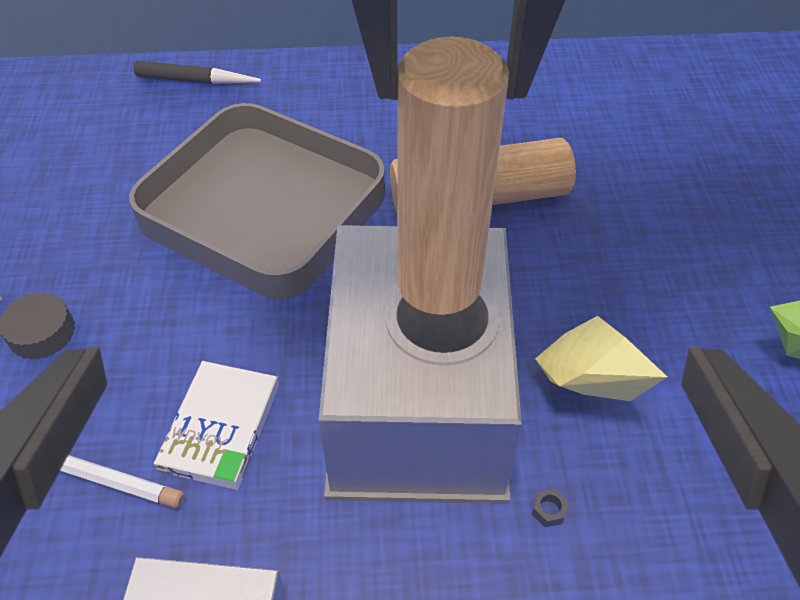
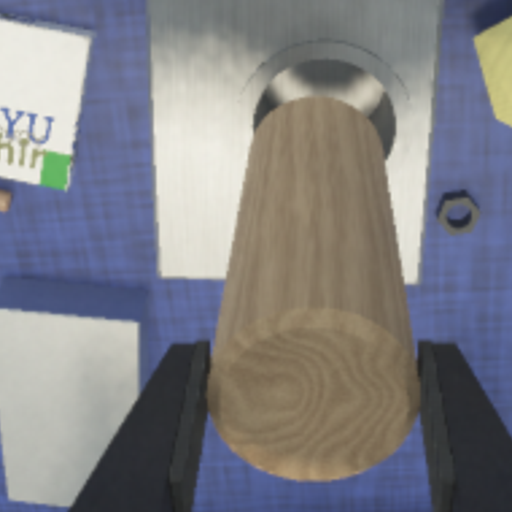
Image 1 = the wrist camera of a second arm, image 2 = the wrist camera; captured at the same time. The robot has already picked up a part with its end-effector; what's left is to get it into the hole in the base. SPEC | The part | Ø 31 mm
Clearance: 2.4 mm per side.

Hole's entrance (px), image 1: (442, 314)
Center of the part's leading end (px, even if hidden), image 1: (439, 284)
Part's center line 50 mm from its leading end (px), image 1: (445, 185)
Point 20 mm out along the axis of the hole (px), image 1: (444, 282)
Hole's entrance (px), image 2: (324, 128)
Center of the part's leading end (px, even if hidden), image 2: (316, 157)
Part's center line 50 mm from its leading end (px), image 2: (315, 258)
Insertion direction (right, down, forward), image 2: [0.00, -0.48, 0.88]
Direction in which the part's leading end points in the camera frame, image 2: [0.00, -0.48, 0.88]
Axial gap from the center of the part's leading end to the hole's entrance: 18.9 mm
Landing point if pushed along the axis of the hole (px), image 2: (316, 129)
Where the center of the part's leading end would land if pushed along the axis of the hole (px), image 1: (437, 315)
